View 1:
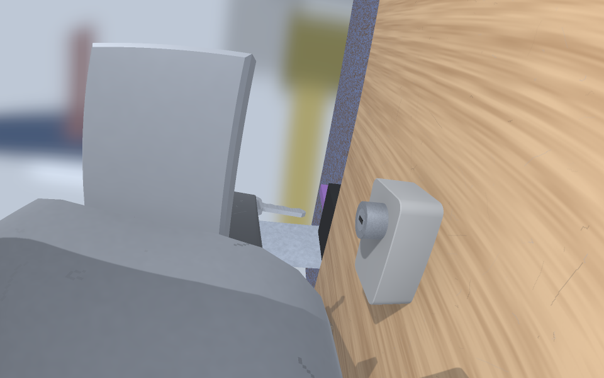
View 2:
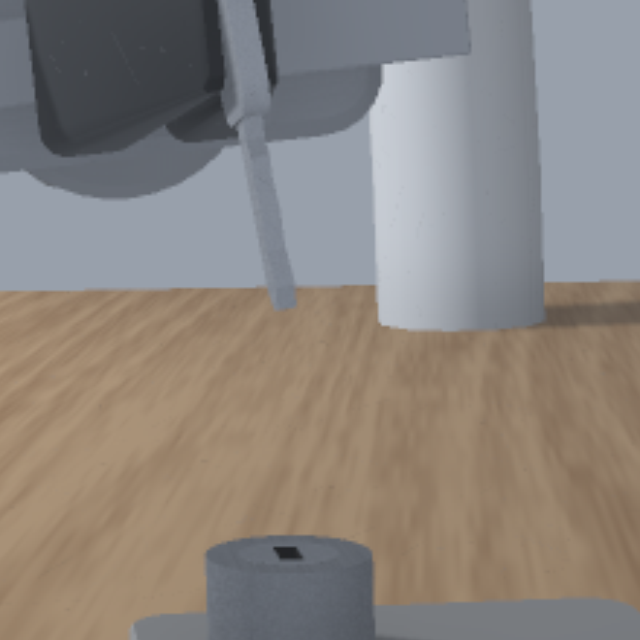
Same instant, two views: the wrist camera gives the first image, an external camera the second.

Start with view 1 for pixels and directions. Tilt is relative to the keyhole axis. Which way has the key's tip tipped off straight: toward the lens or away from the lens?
Away from the lens, by 10.7°.

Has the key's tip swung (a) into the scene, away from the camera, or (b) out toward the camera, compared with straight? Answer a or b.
a

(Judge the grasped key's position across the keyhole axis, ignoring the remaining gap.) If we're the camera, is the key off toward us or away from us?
away from us

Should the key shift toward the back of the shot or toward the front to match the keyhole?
Toward the front

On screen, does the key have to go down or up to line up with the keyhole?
Down

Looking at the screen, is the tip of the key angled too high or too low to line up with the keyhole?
Too low
